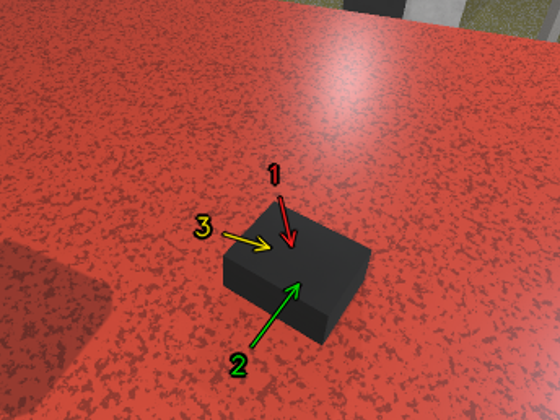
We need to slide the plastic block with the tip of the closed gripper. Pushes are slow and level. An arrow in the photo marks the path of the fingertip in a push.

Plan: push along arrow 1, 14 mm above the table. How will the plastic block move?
It slides, and turns counterclockwise by about 15° (seen from above).
